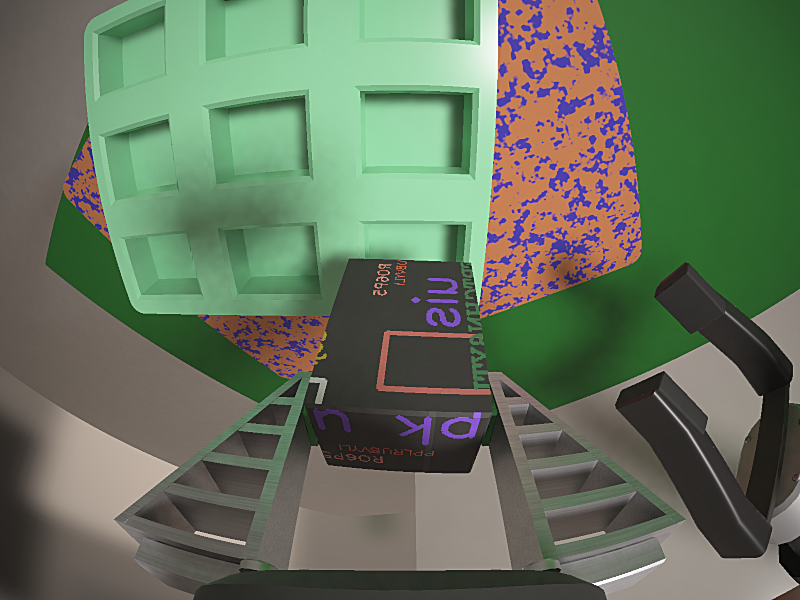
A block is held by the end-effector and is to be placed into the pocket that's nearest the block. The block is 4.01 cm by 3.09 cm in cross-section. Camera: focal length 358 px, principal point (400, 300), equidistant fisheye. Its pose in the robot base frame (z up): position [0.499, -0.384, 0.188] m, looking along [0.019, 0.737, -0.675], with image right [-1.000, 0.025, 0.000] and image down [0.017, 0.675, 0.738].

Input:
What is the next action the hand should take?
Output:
Tilt the block's rear end 5° right and 9° closer to the camera, pivoting on its leading end. Move the block 2.9 mm right and 2.0 mm closer to the camera. Then slide it straight in.

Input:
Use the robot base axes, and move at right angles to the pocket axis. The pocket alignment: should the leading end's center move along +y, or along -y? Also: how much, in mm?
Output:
-y, 2.1 mm

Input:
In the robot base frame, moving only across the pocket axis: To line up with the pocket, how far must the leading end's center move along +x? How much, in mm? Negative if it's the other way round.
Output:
-2.8

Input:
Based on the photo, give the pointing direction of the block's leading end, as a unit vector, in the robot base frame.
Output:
[-0.06, 0.15, -0.99]

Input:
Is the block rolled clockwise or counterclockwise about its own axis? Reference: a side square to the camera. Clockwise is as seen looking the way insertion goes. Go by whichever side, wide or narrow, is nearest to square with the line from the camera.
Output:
counterclockwise

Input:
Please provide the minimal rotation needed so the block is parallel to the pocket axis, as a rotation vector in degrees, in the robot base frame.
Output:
[9, -4, -1]

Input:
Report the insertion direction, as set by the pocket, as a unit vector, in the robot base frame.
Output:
[0.01, 0.30, -0.95]

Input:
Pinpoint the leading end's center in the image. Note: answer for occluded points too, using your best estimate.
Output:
(409, 295)

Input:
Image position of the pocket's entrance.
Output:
(414, 262)

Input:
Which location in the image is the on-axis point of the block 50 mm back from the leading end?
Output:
(399, 418)

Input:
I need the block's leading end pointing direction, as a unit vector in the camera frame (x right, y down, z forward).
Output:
[0.07, -0.63, 0.78]

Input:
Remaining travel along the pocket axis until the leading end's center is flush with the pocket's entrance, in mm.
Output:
24.1 mm

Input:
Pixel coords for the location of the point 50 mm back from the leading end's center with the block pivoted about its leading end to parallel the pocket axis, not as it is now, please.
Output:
(413, 398)

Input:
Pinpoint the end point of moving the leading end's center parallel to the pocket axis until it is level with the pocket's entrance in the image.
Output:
(408, 267)

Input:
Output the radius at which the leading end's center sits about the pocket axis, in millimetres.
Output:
3.6 mm
